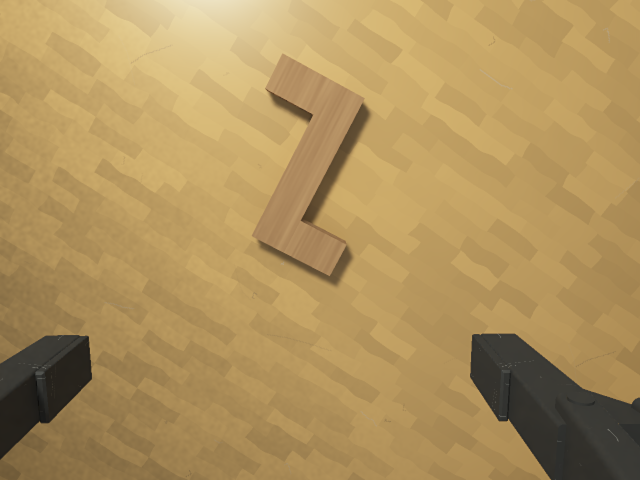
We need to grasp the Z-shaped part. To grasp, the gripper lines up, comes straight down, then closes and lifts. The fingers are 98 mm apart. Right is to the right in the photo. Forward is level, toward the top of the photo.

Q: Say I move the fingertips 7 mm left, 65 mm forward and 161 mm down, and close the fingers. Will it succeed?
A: Yes.
